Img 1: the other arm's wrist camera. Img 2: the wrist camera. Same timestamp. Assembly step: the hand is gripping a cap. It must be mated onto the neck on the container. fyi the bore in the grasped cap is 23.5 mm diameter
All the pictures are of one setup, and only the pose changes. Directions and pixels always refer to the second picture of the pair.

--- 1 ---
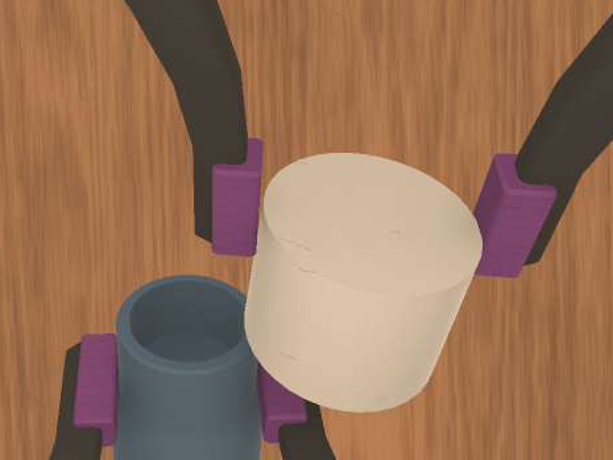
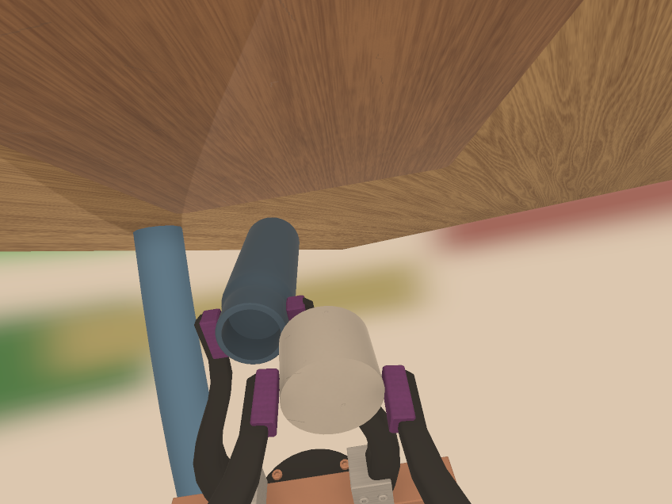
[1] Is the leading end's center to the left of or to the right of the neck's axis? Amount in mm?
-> Right, 22.7 mm
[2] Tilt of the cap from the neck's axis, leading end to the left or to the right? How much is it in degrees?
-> Left, 5 degrees
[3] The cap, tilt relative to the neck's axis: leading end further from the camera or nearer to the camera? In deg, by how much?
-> Nearer, 6 degrees
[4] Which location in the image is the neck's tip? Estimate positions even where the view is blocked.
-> (251, 335)
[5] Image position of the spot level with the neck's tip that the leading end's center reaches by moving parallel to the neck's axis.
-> (324, 338)

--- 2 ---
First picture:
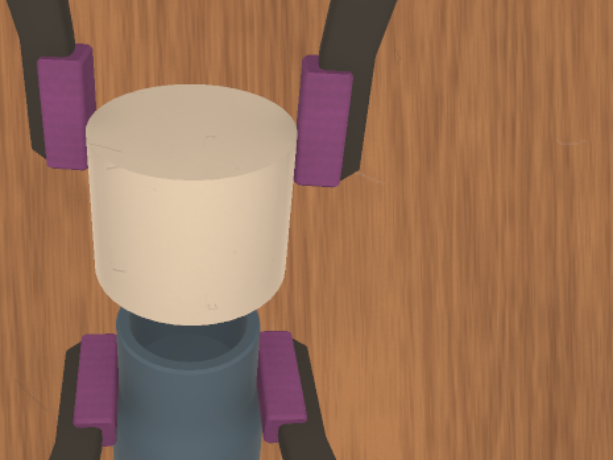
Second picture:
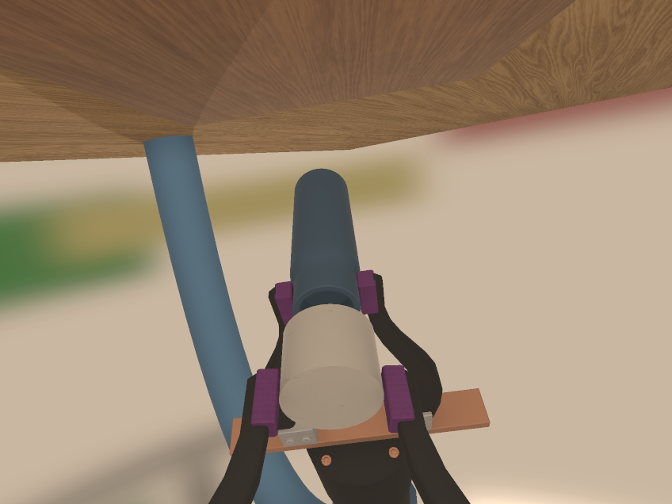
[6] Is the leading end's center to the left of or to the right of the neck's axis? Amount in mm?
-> Right, 0.2 mm
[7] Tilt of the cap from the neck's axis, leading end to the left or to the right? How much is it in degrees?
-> 0 degrees
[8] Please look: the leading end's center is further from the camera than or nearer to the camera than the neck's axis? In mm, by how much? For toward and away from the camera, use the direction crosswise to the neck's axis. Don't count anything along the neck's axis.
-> 0.0 mm
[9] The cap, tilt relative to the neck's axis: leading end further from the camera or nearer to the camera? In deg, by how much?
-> 0 degrees
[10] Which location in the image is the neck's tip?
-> (326, 311)
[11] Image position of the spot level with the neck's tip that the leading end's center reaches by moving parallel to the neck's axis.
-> (327, 311)

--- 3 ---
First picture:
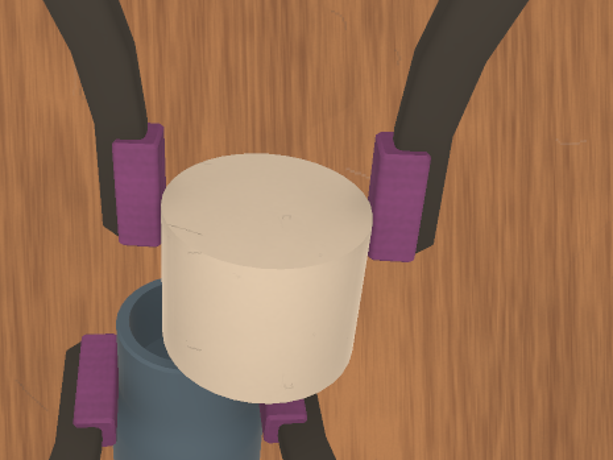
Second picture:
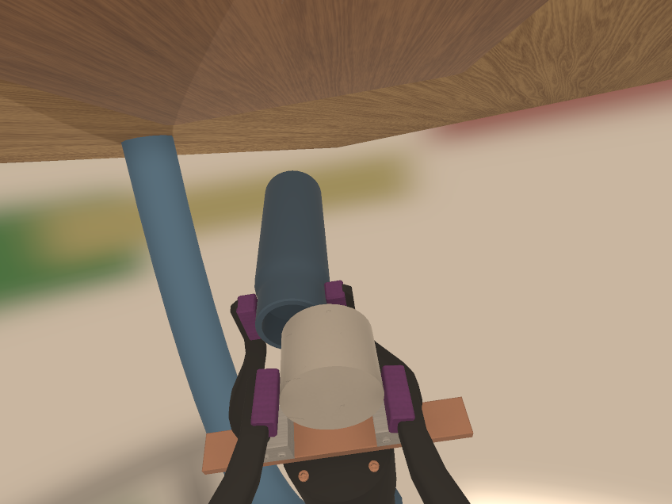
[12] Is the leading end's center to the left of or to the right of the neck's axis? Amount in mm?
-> Right, 10.6 mm
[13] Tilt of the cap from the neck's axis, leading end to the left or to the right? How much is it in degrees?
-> 0 degrees
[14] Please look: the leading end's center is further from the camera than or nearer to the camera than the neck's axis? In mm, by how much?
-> Further, 3.3 mm
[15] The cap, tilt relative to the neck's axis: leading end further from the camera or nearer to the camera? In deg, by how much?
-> 0 degrees
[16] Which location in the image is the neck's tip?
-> (292, 326)
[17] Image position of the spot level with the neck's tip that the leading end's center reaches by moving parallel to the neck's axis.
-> (326, 332)

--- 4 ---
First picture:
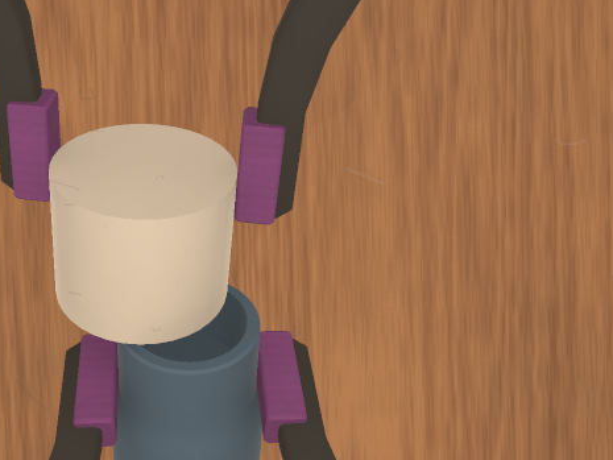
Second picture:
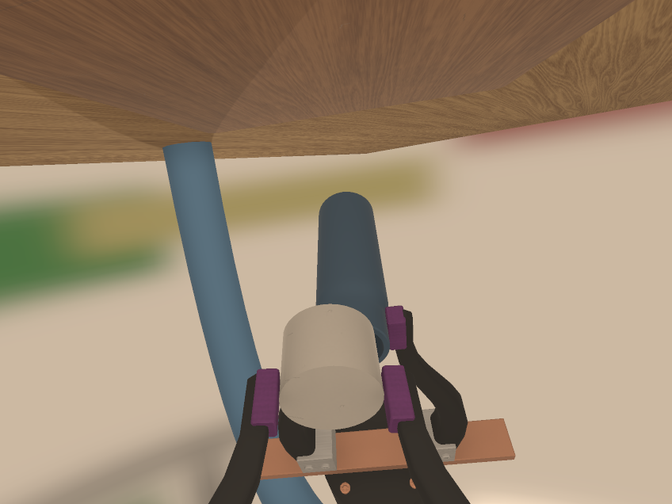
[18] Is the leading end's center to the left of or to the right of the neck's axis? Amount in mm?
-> Left, 8.1 mm
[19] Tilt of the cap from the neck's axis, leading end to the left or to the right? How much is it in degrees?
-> Left, 2 degrees
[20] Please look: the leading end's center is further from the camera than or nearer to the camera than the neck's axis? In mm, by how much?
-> Nearer, 6.8 mm
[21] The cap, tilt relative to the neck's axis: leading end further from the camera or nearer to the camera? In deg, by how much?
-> 0 degrees
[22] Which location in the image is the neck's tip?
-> (354, 349)
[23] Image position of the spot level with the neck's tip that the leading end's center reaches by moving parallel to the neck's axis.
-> (328, 335)

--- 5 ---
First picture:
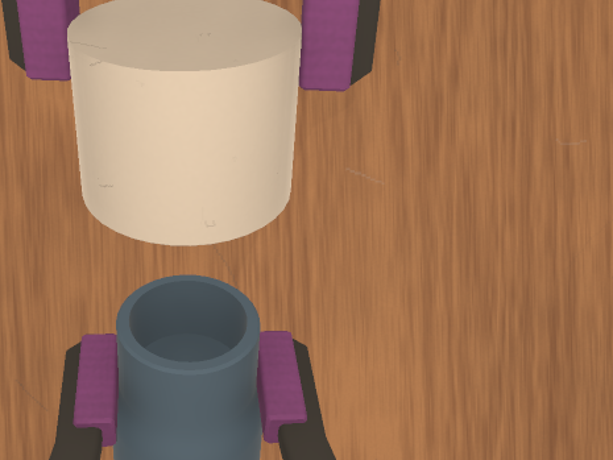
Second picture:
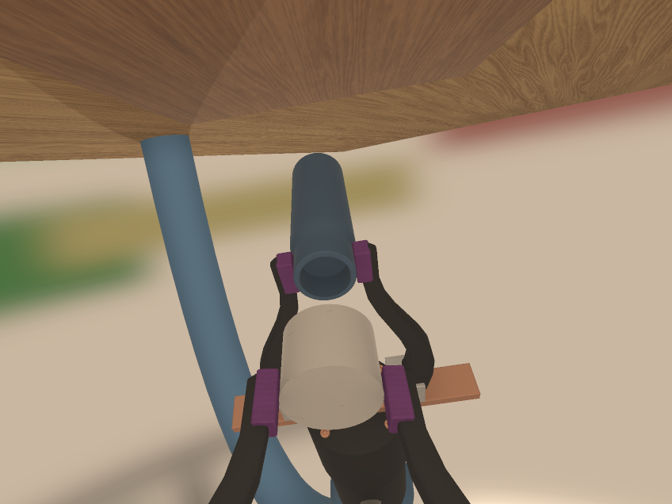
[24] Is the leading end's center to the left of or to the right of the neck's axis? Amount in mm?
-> Left, 0.3 mm
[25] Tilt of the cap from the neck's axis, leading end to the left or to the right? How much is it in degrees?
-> Right, 1 degree
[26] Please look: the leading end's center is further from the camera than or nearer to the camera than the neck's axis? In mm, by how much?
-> Further, 2.5 mm
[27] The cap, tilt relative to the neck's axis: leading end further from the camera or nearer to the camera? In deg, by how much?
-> Nearer, 1 degree
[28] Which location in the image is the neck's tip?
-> (325, 277)
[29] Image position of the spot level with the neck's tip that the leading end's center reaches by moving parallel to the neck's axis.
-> (324, 283)

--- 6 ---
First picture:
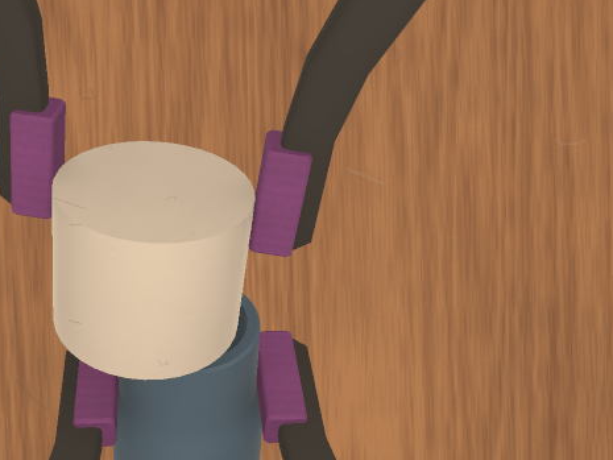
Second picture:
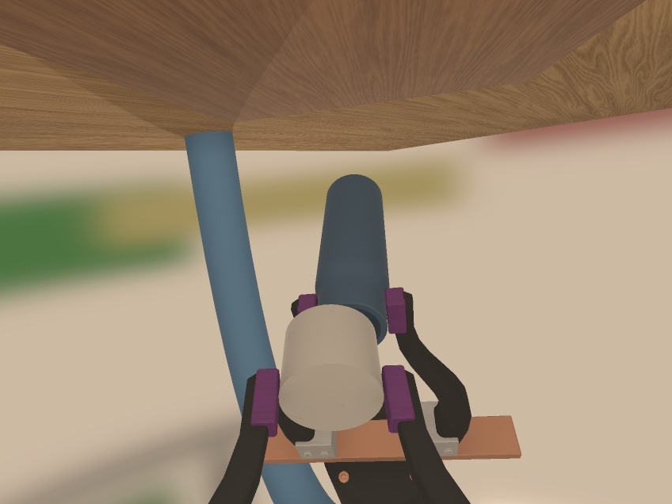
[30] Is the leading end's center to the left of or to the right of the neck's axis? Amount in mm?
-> Left, 6.2 mm
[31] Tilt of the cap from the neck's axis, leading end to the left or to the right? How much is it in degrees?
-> Left, 4 degrees
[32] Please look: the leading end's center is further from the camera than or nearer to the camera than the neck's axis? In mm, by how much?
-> Further, 2.2 mm
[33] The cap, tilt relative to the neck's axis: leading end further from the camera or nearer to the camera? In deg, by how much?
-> Further, 2 degrees
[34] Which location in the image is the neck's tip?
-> (351, 329)
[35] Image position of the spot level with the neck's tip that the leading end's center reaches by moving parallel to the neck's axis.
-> (330, 333)
